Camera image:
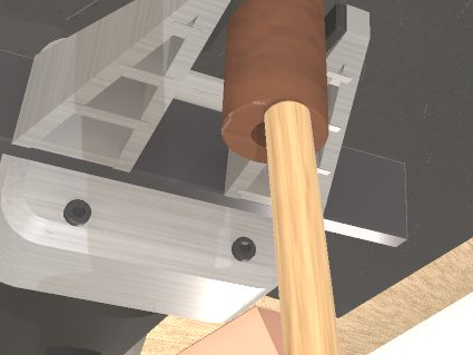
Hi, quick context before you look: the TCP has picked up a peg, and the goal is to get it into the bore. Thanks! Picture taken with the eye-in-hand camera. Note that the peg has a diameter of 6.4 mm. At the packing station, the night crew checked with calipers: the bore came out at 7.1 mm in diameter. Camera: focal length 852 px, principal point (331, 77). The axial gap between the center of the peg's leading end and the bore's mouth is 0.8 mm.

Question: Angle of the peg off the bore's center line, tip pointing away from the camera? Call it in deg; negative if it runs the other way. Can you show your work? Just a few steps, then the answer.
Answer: If it were straight, the peg would be seen about 52° from end-on
It's seen about 52° from end-on
Its tail end leans 52 - 52 = 0°
Final answer: 0

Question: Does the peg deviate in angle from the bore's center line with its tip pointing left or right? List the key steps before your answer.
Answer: Tip at (286, 111)
30 mm back along its center line: (307, 311)
If it were straight, that would be at (286, 312)
The difference has a component of 20.8 px right
At about 8.47 px/mm, that's 20.8 / 8.47 = 2.5 mm
Its tail end leans asin(2.5 / 30) = 5° that way, so its tip points left
Final answer: Left

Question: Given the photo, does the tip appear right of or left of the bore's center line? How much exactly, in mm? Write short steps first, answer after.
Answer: Tip at (286, 111), bore at (275, 134)
Gap along the axis ≈ 0.8 mm
Pushed straight in, it lands at (286, 107)
Its miss has a component of 11.3 px right
Scale that way ≈ 6.94 px/mm
Offset = 11.3 / 6.94 = 1.6 mm
Final answer: Right, 1.6 mm

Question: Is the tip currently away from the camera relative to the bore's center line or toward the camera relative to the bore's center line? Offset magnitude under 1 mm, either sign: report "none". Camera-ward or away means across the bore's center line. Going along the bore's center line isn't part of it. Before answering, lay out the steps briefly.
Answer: Tip at (286, 111), bore at (275, 134)
Gap along the axis ≈ 0.8 mm
Pushed straight in, it lands at (286, 107)
Its miss has a component of 27.5 px toward the camera
Scale that way ≈ 4.21 px/mm
Offset = 27.5 / 4.21 = 6.5 mm
Final answer: Toward
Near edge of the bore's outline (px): (275, 120)
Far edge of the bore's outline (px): (275, 148)
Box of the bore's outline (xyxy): [251, 120, 299, 148]
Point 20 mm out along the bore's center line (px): (274, 257)
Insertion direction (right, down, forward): [-0.03, -0.76, 0.65]
